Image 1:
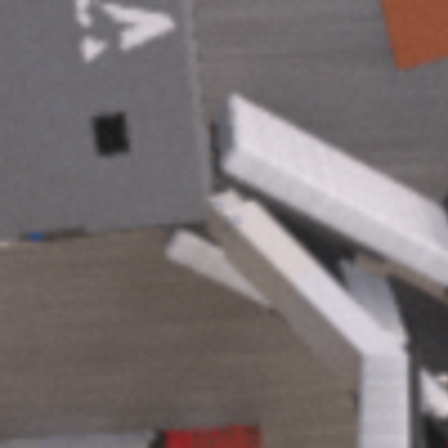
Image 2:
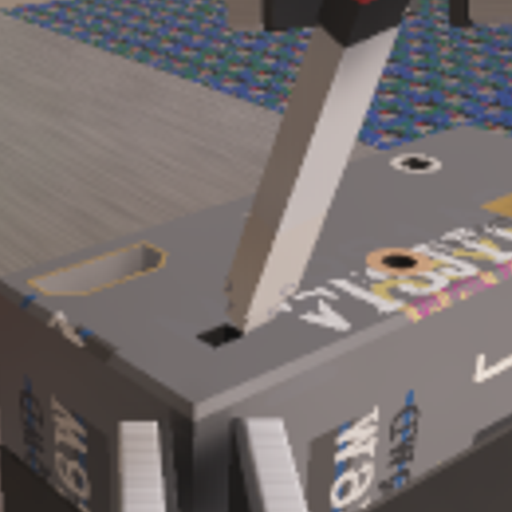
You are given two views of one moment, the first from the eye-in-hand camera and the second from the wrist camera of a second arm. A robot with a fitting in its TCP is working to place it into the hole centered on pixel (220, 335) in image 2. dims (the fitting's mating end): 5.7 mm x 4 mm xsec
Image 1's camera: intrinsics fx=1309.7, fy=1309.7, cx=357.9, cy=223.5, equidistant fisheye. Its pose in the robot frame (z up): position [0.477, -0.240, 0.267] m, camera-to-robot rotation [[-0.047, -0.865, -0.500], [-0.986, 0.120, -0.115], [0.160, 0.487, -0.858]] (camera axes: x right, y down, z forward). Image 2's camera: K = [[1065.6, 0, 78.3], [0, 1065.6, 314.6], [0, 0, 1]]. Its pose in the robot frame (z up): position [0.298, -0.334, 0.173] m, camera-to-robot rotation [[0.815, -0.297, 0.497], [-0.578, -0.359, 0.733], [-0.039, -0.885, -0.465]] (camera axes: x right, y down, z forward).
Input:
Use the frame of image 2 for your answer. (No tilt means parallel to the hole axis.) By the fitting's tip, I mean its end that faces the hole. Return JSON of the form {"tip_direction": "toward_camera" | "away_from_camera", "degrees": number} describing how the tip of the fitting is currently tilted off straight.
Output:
{"tip_direction": "away_from_camera", "degrees": 27}

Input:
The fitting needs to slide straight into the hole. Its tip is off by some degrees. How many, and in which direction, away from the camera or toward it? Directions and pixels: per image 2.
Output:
27 degrees, away from the camera.

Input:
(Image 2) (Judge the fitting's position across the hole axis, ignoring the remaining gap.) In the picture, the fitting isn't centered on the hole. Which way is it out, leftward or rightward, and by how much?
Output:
Rightward, 4.1 mm

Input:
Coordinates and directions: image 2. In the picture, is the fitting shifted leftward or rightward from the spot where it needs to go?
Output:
It's shifted rightward.

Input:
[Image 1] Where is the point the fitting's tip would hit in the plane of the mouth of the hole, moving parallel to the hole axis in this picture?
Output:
(213, 171)

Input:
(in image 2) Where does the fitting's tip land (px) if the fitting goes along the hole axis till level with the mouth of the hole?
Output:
(247, 391)

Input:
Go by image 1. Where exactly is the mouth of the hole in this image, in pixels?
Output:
(110, 135)

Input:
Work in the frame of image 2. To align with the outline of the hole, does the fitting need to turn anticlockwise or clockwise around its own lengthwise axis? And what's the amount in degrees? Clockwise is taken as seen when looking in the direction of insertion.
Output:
Hard to tell from this view: probably between 15° clockwise and 13° anticlockwise. A closer look or another angle would help.

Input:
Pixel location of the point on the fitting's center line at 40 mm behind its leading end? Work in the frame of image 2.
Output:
(332, 93)

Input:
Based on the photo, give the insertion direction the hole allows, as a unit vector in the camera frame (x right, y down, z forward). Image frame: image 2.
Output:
[0.04, 0.88, 0.46]

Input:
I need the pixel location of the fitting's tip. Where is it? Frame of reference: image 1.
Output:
(219, 210)

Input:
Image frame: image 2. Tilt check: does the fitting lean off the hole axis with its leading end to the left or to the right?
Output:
left

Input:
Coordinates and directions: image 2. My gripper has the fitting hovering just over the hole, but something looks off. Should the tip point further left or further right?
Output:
Further right.

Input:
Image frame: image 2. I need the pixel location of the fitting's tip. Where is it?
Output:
(250, 315)

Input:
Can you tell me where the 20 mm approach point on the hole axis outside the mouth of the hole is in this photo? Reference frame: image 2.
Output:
(223, 213)

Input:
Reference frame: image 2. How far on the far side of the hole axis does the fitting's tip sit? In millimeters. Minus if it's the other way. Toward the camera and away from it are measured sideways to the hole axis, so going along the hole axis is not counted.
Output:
-15.9

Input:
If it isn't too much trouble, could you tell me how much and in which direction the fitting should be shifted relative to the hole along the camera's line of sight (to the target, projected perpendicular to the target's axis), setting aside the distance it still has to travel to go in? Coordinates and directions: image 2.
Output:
15.9 mm away from the camera

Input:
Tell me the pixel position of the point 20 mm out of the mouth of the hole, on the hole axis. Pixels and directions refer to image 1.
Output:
(109, 199)

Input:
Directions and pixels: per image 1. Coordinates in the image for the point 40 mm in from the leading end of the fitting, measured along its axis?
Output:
(389, 380)
